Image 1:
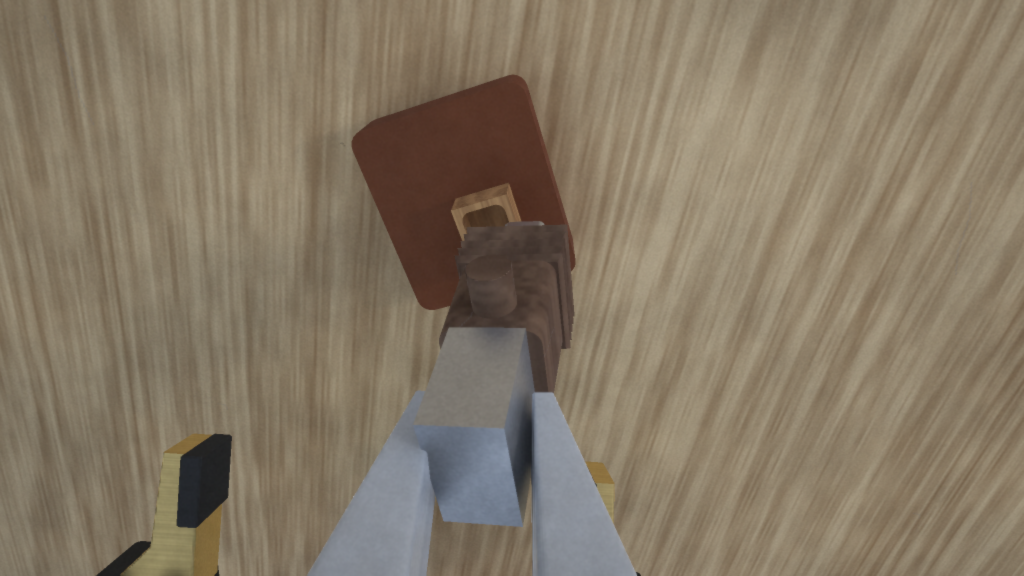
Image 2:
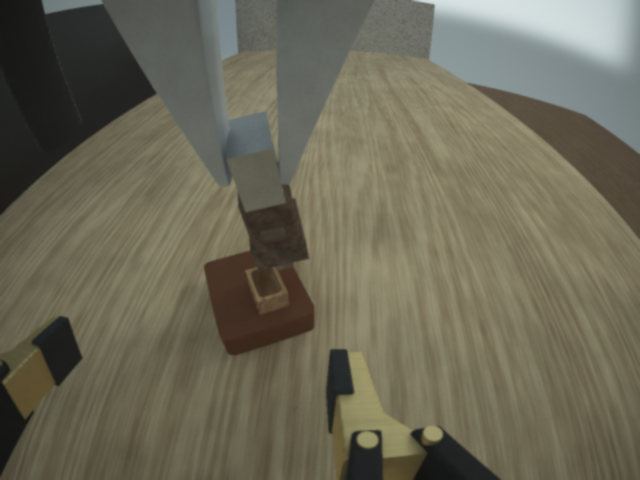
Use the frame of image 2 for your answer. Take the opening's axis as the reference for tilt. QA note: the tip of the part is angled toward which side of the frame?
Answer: Right

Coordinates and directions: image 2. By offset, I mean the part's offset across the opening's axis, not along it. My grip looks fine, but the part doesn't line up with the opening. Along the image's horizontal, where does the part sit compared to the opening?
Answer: To the right of it.

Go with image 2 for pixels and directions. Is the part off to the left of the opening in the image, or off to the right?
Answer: It's off to the right.

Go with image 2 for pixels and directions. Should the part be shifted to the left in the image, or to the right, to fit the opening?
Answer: It should be shifted to the left.

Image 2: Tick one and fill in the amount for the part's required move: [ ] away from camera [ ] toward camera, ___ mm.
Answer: Toward camera, 2 mm

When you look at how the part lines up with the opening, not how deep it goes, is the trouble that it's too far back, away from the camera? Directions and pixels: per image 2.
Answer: Yes

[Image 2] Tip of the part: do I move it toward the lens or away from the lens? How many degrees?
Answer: Toward the lens, 10°

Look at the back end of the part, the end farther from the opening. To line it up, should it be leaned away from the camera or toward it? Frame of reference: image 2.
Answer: Away

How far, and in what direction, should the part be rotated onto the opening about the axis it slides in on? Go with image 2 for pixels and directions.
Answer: 12 degrees counterclockwise

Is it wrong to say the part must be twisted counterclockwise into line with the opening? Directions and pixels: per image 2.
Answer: No

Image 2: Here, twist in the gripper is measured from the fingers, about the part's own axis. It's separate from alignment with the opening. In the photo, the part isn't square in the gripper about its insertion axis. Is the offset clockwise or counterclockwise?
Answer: Counterclockwise

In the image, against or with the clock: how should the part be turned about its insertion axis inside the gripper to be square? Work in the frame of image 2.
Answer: with the clock
